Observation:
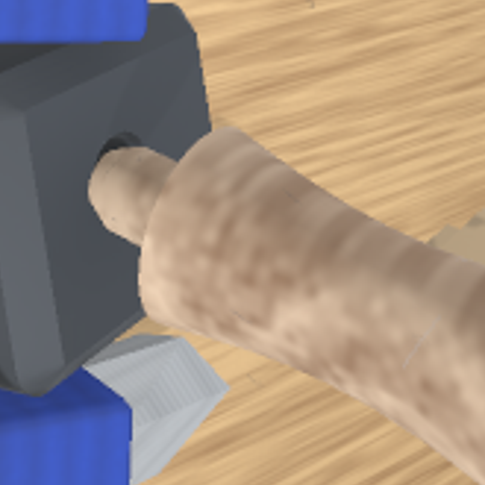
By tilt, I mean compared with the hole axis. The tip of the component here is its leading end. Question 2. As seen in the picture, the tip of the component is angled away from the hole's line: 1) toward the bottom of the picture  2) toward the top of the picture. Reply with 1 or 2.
2
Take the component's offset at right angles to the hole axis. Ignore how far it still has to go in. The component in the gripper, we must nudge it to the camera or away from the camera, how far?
Away from the camera, 2.7 mm.
